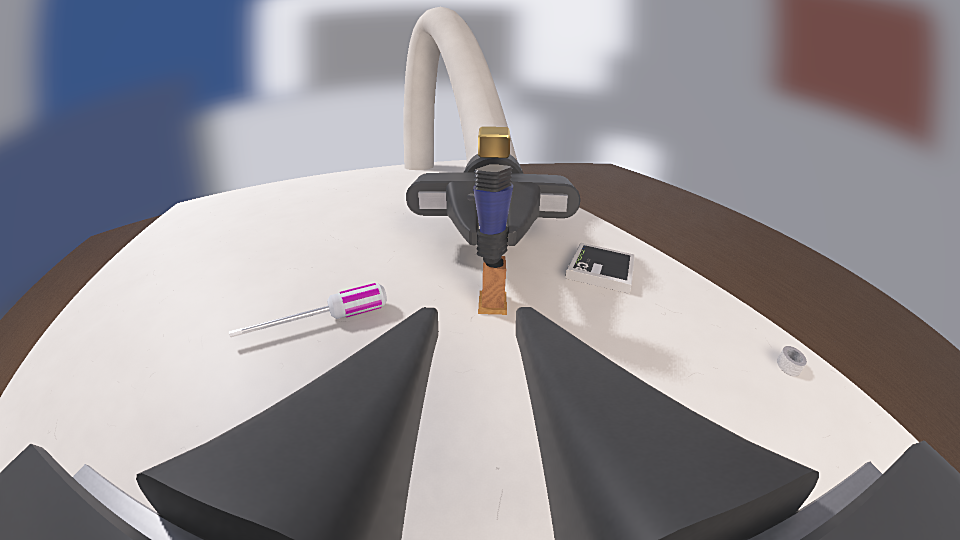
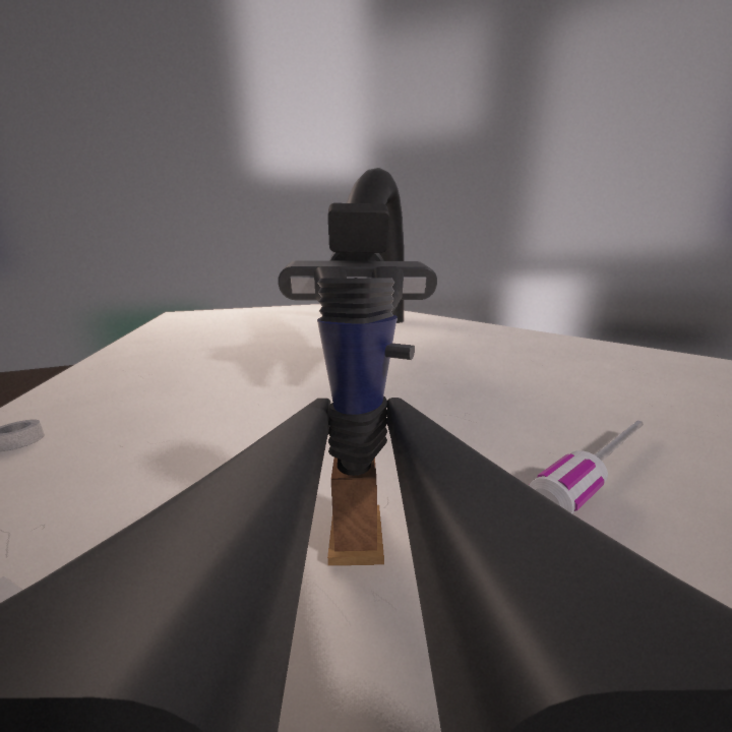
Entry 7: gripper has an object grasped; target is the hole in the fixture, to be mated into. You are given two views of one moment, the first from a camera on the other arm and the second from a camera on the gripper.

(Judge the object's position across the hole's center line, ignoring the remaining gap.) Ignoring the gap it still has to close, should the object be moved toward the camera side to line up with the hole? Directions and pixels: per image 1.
Yes
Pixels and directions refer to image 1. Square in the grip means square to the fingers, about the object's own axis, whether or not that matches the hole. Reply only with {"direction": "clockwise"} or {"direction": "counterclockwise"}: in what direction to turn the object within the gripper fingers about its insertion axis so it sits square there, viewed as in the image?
{"direction": "counterclockwise"}
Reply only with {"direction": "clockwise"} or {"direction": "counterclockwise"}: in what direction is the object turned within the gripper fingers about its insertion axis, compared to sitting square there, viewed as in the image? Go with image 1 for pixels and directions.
{"direction": "clockwise"}
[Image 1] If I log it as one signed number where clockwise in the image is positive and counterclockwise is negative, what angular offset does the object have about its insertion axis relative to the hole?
27°
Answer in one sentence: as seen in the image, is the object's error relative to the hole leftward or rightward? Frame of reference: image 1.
Its error is leftward.
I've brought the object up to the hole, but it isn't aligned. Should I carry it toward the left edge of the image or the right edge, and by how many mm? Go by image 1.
The right edge, 1.7 mm
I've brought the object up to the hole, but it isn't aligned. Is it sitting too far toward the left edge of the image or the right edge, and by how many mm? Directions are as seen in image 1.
The left edge, 1.7 mm
